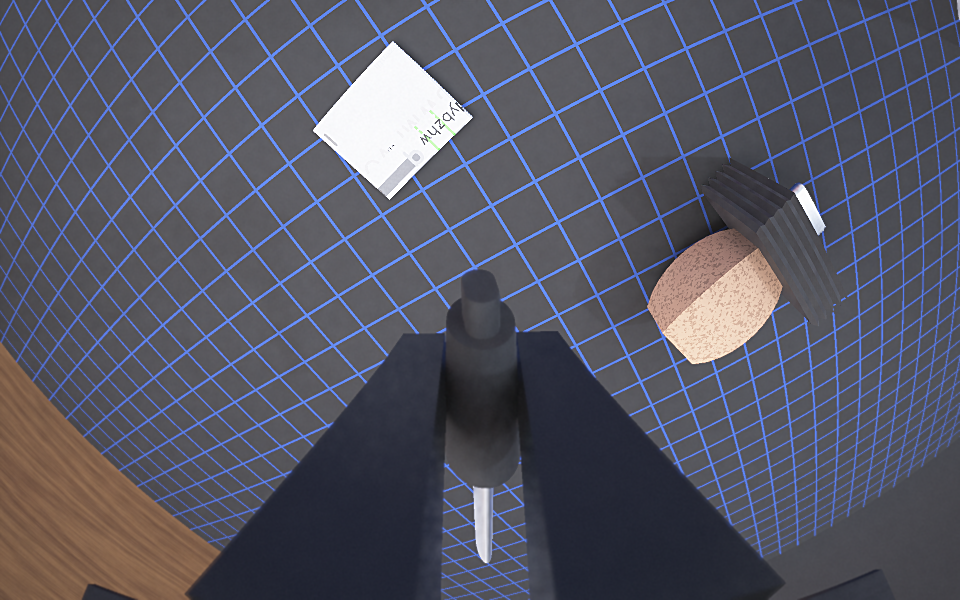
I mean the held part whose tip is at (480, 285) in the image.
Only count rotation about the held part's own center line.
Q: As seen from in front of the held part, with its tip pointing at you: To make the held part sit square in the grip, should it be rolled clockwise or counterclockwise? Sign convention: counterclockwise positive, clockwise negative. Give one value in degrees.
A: -8

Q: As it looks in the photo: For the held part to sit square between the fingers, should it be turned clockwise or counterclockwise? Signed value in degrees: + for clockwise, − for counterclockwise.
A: 8

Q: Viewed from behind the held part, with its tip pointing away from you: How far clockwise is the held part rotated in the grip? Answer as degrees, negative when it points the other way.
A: 8

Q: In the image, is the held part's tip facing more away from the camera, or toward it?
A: toward
